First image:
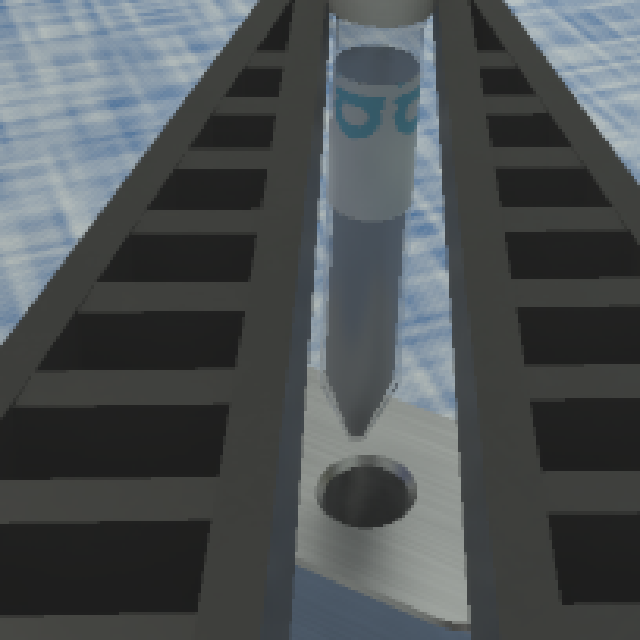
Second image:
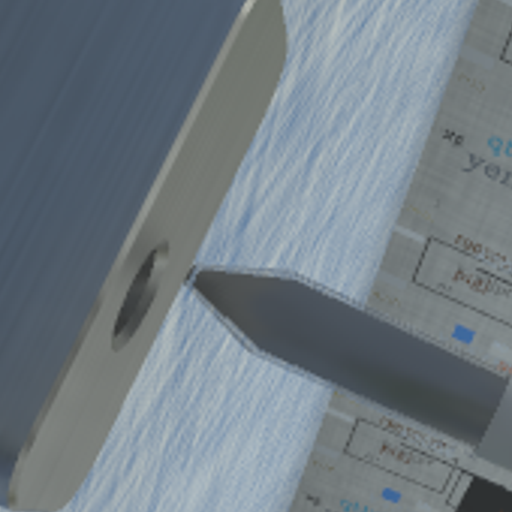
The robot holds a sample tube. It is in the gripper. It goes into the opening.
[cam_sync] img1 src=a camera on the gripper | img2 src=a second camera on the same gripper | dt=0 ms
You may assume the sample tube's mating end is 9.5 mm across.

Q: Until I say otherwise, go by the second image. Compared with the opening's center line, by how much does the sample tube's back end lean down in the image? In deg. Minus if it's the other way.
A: 1
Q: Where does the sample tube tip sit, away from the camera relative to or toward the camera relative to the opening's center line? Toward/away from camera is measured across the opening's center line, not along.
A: Away
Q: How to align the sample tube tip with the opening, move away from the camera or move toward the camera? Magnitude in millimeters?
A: 5.6 mm toward
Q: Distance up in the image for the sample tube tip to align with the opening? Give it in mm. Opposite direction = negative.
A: -3.9
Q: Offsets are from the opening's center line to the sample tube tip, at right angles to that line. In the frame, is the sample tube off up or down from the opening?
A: up
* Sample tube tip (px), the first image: (356, 436)
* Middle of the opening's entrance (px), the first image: (366, 490)
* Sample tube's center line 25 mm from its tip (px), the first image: (366, 259)
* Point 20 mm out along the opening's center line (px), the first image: (370, 349)
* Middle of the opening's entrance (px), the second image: (141, 295)
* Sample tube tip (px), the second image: (189, 274)
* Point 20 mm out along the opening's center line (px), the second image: (338, 380)
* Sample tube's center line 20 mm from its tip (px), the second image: (375, 360)
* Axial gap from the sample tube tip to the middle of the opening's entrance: 2.2 mm
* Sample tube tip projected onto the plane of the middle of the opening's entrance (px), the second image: (168, 265)
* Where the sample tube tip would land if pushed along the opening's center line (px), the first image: (355, 450)
